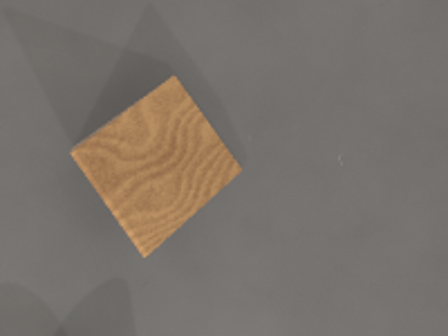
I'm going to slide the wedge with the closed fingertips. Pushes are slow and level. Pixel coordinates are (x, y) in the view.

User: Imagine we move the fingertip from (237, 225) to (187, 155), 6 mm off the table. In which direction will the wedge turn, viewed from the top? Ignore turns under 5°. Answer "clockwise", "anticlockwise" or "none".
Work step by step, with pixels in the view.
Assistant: In the view, it goes mostly up.
The center of mass is at (144, 171).
The push's line passes right of the center of mass.
Pushing up, right of the center of mass, turns it counterclockwise.
Answer: anticlockwise
